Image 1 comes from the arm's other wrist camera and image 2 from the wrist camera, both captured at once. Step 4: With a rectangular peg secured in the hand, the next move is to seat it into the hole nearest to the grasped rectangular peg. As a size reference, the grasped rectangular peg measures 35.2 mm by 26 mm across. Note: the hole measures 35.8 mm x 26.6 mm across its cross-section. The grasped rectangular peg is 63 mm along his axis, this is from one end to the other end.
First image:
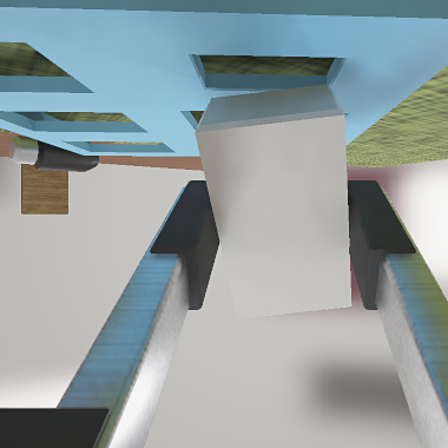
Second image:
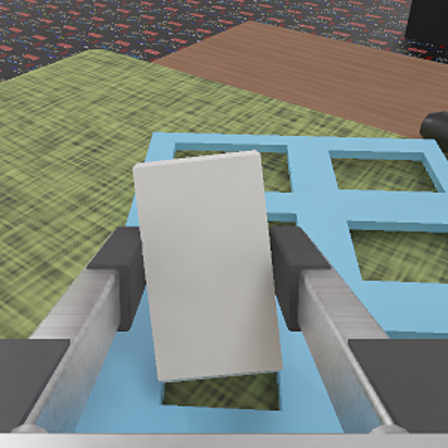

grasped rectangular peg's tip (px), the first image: (268, 102)
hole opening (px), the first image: (267, 75)
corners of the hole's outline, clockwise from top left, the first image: (190, 55), (344, 58), (326, 91), (206, 89)
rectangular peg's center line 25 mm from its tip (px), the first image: (279, 188)
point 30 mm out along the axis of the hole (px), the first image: (267, 188)
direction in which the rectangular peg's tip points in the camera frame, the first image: [-0.11, -0.85, -0.51]
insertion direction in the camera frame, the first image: [0.00, -1.00, 0.00]
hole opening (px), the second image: (221, 369)
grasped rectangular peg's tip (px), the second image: (221, 361)
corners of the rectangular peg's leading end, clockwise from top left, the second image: (171, 351), (271, 342), (278, 371), (163, 382)
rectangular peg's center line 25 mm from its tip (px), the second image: (212, 280)
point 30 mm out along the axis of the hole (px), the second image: (223, 303)
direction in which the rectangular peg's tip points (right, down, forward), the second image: [0.11, 0.99, 0.07]
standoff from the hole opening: 8 mm
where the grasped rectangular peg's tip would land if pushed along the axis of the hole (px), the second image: (220, 377)
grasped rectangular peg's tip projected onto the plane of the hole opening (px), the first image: (268, 71)
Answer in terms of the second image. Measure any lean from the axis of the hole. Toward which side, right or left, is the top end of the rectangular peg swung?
left
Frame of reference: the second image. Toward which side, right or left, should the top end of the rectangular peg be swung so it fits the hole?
right
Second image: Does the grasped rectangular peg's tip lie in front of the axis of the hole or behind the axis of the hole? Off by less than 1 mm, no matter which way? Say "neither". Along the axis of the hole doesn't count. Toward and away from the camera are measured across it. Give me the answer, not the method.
in front
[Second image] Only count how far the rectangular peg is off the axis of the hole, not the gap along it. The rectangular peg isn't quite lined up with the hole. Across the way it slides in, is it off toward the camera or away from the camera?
toward
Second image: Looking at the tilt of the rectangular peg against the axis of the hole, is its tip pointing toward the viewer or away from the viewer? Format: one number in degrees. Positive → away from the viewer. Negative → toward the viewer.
-31
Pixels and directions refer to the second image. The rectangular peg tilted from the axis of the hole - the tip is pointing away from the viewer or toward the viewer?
toward
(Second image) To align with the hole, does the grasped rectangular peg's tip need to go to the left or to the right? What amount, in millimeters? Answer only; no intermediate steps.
0 mm
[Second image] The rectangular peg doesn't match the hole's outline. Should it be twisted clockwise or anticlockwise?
clockwise
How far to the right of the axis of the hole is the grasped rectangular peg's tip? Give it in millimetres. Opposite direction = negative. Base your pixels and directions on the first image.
0
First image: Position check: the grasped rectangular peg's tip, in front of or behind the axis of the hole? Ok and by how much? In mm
3 mm in front
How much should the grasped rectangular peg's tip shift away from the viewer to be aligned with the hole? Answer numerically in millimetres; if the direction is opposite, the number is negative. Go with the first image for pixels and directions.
+3
